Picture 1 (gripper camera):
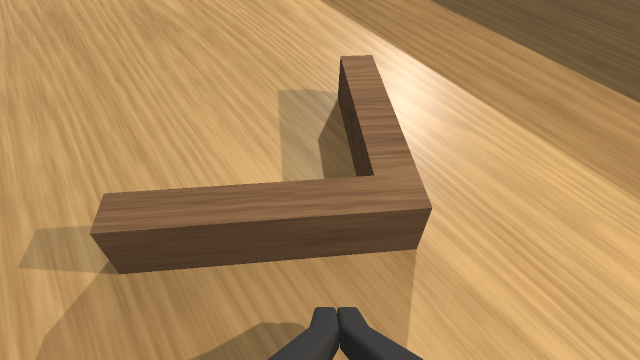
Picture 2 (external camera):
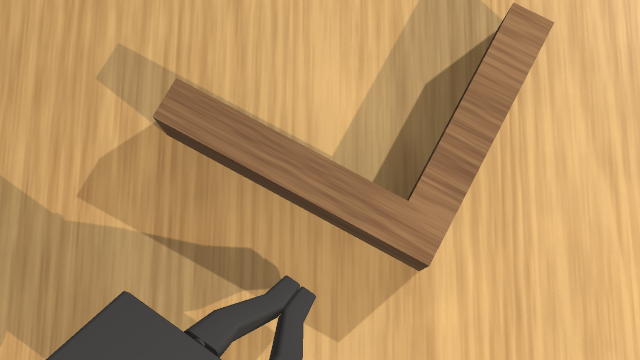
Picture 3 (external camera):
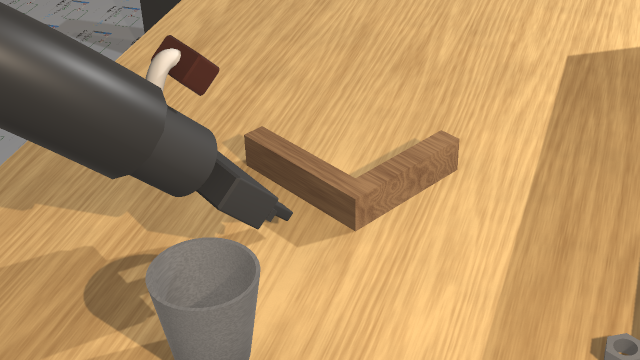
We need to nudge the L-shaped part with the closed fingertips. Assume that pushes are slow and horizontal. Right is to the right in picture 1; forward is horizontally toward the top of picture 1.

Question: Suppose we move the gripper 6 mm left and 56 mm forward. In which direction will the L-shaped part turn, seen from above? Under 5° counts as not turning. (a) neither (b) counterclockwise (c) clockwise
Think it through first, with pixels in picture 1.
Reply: The push goes from (336, 318) to (322, 208).
In picture 1, it goes mostly up.
The center of mass is at (319, 175).
The push's line passes through the center of mass.
Pushing up, through the center of mass, slides it with almost no turn.
Answer: a
